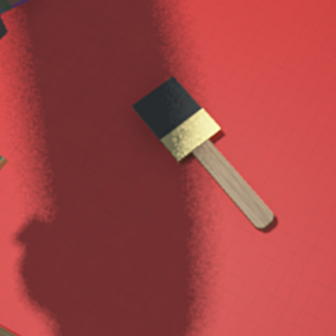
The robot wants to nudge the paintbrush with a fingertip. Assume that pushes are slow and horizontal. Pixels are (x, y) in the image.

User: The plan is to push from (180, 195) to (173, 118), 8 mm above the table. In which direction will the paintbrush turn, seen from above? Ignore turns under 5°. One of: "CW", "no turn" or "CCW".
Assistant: CW

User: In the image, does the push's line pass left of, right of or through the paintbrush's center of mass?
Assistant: Left of it

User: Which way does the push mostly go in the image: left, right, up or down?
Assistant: up
